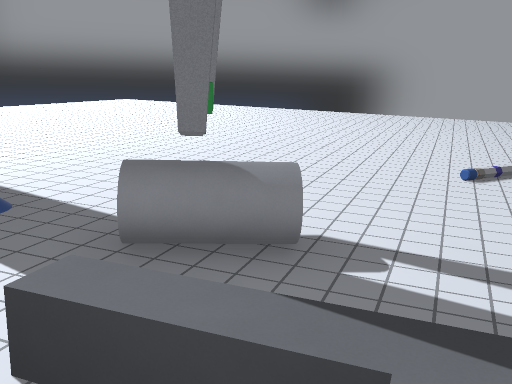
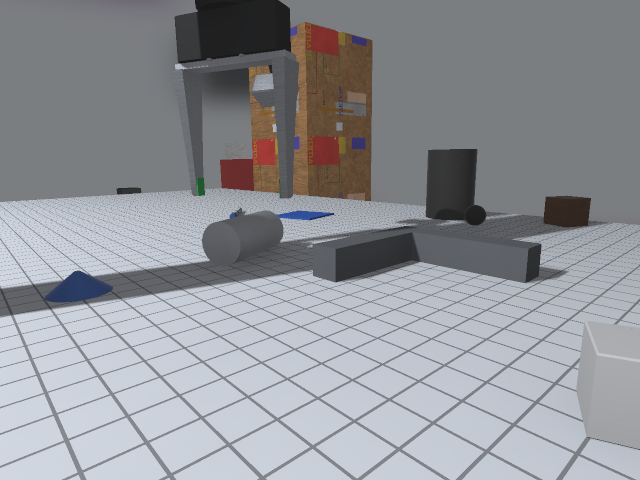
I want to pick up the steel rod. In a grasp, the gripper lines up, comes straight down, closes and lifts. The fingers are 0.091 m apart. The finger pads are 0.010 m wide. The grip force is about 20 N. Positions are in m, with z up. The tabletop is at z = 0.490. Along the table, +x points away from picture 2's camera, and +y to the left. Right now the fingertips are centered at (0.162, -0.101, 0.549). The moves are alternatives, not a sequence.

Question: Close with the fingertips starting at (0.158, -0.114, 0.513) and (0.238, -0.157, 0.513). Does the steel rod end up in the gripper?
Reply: No

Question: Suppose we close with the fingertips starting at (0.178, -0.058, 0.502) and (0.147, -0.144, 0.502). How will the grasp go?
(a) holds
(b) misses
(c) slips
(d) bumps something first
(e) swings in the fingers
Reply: a

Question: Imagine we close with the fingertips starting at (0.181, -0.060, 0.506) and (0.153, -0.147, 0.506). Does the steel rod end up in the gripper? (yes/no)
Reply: yes

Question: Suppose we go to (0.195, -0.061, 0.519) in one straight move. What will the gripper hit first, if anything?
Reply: The steel rod

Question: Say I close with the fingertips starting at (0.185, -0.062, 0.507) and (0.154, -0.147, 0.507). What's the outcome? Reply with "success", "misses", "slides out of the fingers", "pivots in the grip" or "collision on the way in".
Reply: success

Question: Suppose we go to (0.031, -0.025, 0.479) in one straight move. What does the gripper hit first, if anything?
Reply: The cone
